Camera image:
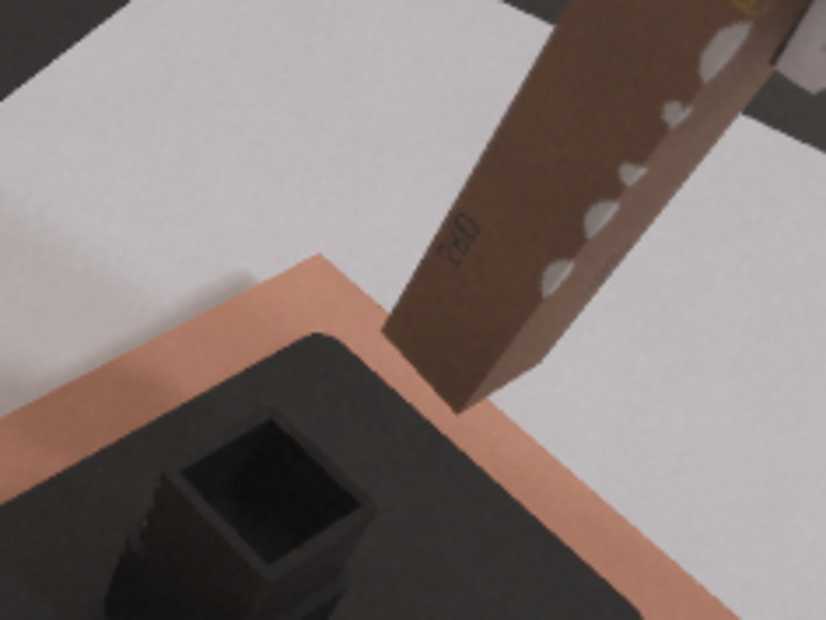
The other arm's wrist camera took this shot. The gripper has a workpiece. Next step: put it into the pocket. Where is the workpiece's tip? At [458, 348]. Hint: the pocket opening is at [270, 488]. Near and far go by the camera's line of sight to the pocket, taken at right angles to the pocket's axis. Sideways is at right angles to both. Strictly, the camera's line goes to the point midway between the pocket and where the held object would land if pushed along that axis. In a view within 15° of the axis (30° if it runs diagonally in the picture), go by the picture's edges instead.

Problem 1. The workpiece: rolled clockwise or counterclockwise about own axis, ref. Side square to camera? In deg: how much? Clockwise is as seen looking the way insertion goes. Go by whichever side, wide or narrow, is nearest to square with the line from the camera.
Clockwise, 19.9°
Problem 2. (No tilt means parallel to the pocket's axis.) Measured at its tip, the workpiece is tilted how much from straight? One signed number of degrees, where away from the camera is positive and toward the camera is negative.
+9.8°
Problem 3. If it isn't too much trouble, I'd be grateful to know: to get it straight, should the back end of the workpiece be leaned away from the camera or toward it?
Away
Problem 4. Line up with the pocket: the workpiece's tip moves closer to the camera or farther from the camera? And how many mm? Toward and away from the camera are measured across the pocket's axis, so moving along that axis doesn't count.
Closer, 35.3 mm
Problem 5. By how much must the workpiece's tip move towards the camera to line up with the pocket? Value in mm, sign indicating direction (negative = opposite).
35.3
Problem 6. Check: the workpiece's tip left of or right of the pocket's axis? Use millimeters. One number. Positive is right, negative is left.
15.0
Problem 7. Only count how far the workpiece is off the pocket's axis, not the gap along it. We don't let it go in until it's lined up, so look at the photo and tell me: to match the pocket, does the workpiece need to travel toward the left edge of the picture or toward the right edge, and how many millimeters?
Toward the left edge, 15.0 mm
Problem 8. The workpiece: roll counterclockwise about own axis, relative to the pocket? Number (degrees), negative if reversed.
-2.6
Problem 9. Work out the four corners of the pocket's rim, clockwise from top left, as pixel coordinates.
[178, 472], [271, 417], [362, 505], [269, 566]
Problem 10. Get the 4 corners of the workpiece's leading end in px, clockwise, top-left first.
[382, 333], [461, 286], [535, 364], [456, 414]
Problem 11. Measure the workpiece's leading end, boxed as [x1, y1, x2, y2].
[382, 286, 535, 414]
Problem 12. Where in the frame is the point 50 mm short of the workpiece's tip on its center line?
[608, 130]
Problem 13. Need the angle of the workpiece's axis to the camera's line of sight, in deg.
38.8°
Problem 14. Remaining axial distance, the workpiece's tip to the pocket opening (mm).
8.4 mm
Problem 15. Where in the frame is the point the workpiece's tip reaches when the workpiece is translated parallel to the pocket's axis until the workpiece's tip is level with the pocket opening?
[438, 383]
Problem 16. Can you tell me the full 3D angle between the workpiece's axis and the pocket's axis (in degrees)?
10.1°
